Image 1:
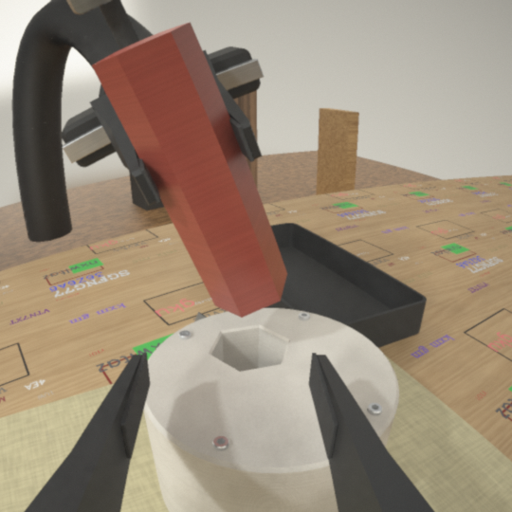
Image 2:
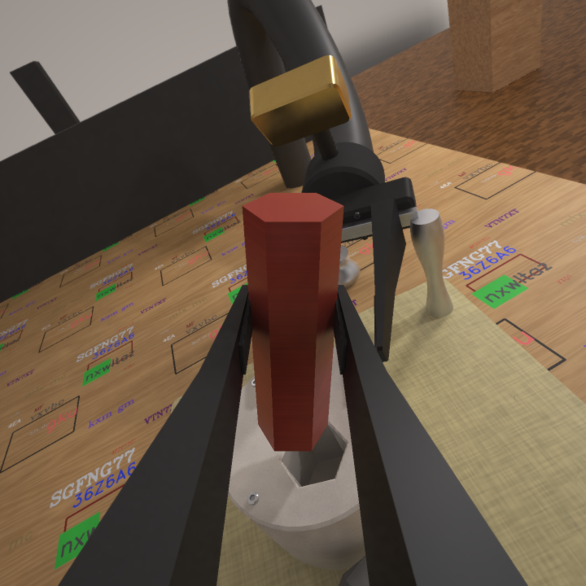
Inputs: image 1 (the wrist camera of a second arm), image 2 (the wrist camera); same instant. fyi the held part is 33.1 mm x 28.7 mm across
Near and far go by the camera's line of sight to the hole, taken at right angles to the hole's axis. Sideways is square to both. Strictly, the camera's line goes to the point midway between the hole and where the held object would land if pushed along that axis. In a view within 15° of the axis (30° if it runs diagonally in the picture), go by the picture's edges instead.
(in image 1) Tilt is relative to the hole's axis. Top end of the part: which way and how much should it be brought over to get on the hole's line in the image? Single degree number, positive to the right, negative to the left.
18°
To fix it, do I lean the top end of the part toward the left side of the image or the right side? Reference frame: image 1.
Right side
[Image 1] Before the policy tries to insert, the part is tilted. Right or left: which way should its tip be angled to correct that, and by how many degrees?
Left, 18 degrees
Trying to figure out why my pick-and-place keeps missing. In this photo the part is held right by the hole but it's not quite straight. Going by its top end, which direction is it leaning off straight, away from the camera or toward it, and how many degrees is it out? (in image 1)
Toward the camera, 13°
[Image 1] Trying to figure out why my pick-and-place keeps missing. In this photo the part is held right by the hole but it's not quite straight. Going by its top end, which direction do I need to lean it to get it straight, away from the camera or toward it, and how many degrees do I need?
Away from the camera, 13°
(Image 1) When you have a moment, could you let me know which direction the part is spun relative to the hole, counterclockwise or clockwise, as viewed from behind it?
Clockwise
